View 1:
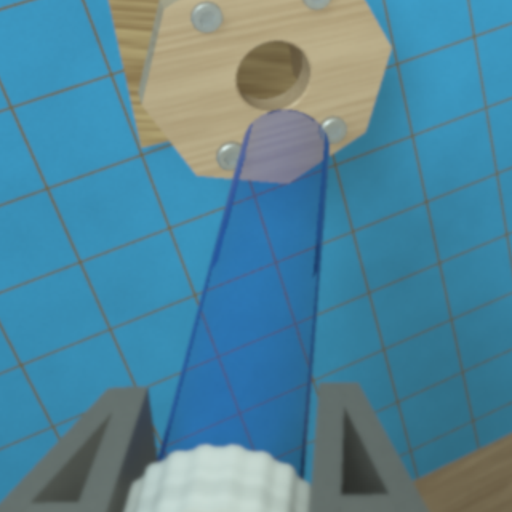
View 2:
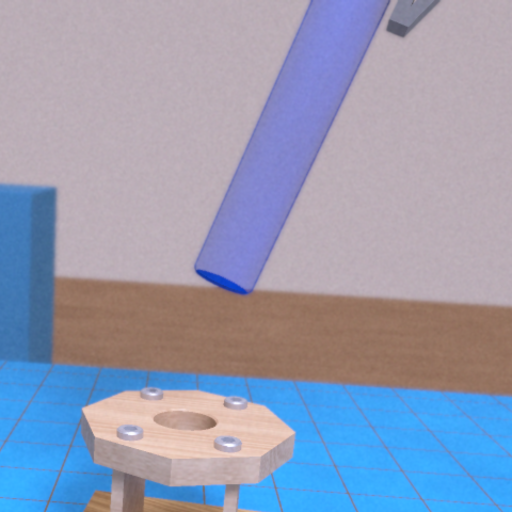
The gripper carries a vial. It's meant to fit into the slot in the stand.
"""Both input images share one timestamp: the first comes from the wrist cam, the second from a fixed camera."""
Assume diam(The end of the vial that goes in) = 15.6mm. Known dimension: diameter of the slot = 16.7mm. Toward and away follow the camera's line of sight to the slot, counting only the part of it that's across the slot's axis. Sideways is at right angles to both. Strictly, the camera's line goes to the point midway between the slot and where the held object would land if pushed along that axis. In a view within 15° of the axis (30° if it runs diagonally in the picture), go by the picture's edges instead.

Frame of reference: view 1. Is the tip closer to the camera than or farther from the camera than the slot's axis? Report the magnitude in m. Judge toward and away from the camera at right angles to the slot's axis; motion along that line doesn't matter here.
0.006 m closer
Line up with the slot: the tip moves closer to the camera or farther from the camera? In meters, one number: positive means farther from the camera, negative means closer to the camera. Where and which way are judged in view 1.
0.006
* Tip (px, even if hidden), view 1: (286, 145)
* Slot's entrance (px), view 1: (274, 77)
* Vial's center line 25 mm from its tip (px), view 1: (273, 225)
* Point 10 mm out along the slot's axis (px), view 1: (286, 96)
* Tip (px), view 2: (221, 282)
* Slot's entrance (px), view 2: (184, 419)
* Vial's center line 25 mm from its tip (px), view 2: (266, 184)
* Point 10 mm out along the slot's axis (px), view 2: (187, 382)
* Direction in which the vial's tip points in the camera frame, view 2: [-0.38, 0.86, 0.34]
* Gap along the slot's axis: 0.038 m
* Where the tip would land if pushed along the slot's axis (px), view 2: (208, 427)
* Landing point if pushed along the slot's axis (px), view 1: (241, 66)
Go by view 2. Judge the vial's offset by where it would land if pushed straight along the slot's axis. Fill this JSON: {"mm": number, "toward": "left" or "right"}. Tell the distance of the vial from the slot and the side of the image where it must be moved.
{"mm": 6, "toward": "left"}
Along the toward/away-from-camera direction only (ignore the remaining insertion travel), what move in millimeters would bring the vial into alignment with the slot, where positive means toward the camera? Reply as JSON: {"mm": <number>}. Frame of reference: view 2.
{"mm": -5}
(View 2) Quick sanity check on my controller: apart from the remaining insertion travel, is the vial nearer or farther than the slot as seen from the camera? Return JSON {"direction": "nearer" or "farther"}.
{"direction": "nearer"}
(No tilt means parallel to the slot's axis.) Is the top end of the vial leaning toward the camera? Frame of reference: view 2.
Yes
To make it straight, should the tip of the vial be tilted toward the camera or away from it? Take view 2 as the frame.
The tip should be tilted 3° toward the camera.
